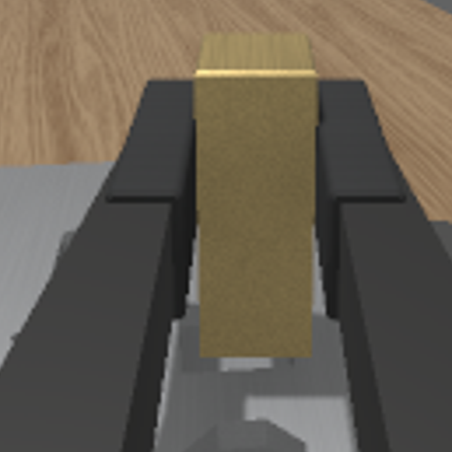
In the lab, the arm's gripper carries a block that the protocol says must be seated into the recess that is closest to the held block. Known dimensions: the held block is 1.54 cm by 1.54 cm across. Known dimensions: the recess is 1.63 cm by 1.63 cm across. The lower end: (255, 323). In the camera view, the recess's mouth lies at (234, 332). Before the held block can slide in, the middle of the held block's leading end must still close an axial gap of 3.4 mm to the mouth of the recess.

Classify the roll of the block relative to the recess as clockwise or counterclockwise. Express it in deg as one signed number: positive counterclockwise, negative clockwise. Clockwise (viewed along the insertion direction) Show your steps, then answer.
Across its lower end, its midline runs from (206, 323) to (304, 323)
Matched to the recess, that would run from (206, 325) to (304, 320)
So it's rolled about 5° clockwise
=> -5

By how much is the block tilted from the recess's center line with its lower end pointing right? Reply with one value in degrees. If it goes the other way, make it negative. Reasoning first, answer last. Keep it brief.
Lower end at (255, 323)
30 mm back along its center line: (255, 135)
If it were straight, that would be at (252, 132)
The difference has a component of 3.2 px right
At about 7.19 px/mm, that's 3.2 / 7.19 = 0.4 mm
Its rear end leans asin(0.4 / 30) = 1° that way, so its lower end points left
=> -1

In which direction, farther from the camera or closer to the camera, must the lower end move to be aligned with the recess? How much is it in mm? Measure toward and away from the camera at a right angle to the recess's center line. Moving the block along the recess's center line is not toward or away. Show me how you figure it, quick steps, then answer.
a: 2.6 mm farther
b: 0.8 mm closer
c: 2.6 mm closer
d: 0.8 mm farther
Lower end at (255, 323), recess at (234, 332)
Gap along the axis ≈ 3.4 mm
Pushed straight in, it lands at (256, 343)
Its miss has a component of 11.4 px closer to the camera
Scale that way ≈ 4.34 px/mm
Offset = 11.4 / 4.34 = 2.6 mm
=> a

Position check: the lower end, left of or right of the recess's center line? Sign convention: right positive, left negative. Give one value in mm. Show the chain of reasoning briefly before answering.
Lower end at (255, 323), recess at (234, 332)
Gap along the axis ≈ 3.4 mm
Pushed straight in, it lands at (256, 343)
Its miss has a component of 21.6 px right
Scale that way ≈ 6.68 px/mm
Offset = 21.6 / 6.68 = 3.2 mm
=> 3.2
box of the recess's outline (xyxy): [179, 297, 294, 373]
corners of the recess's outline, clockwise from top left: (180, 303), (281, 297), (294, 365), (179, 373)
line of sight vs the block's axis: 53°
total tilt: 2°
